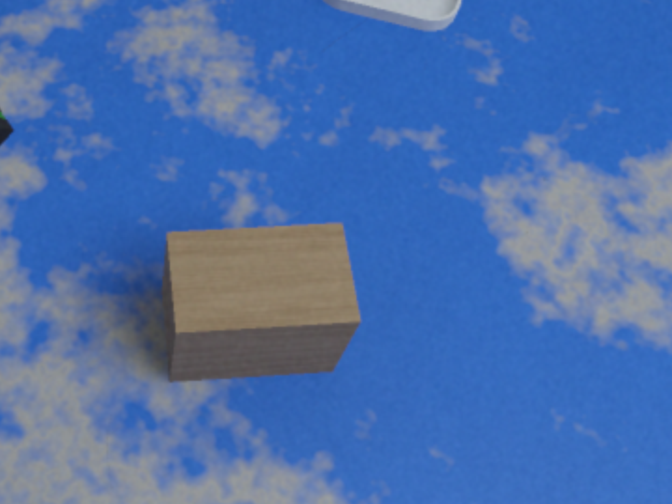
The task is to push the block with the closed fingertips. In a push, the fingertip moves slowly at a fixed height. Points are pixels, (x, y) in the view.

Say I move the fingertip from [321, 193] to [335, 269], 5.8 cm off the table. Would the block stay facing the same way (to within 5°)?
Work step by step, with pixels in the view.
In the view, it goes mostly down.
The center of mass is at [253, 304]. Projected to the push's height, it's at [258, 285].
The push's line passes right of the center of mass.
Pushing down, right of the center of mass, turns it clockwise.
Answer: No.
